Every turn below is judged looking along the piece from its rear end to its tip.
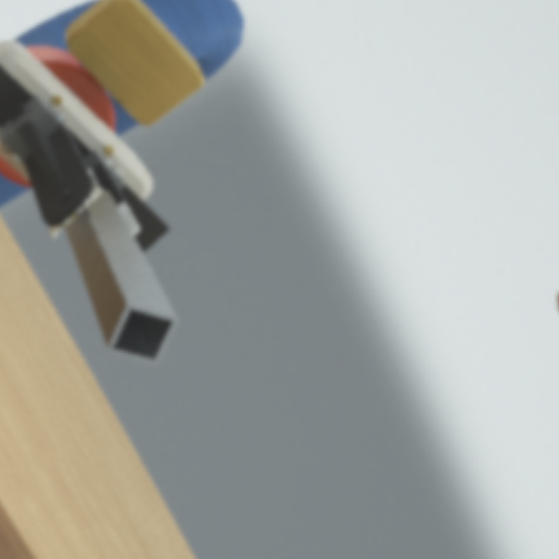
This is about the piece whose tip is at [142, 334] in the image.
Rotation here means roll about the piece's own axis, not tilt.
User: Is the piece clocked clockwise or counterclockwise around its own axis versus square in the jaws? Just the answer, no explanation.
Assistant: Clockwise
